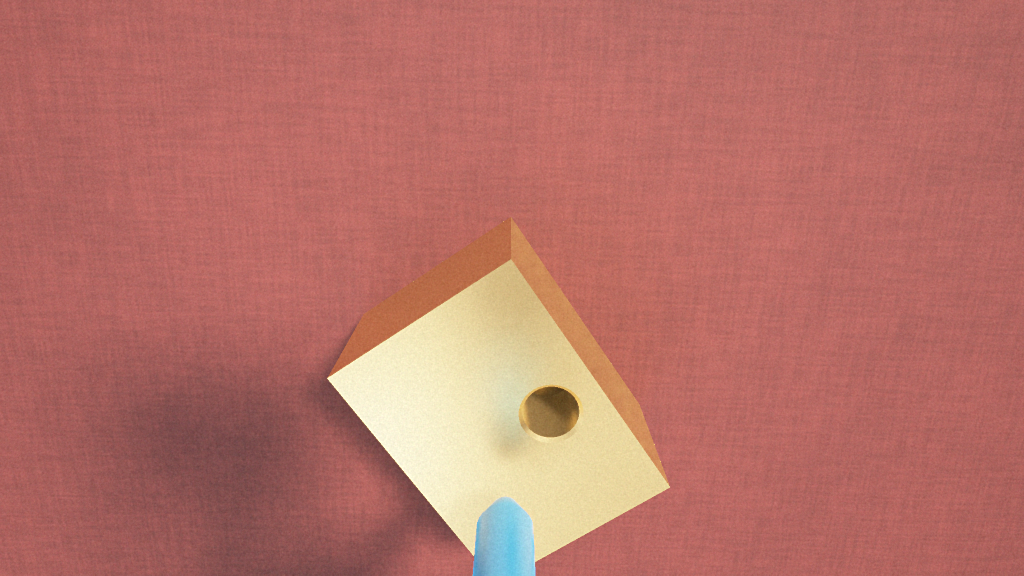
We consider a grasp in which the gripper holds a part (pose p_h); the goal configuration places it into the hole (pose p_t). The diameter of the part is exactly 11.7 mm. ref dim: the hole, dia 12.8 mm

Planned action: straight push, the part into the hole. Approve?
Not yet. Shift the part 0.0110 m to the right and 0.0158 m toward the viewer. Then push it straight in.
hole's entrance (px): (551, 414)
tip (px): (505, 507)
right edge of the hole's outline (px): (579, 413)
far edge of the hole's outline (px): (551, 439)
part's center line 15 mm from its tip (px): (504, 553)
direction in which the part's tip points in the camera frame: [0.01, -0.31, 0.95]
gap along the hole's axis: 0.0115 m
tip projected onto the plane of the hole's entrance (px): (505, 477)
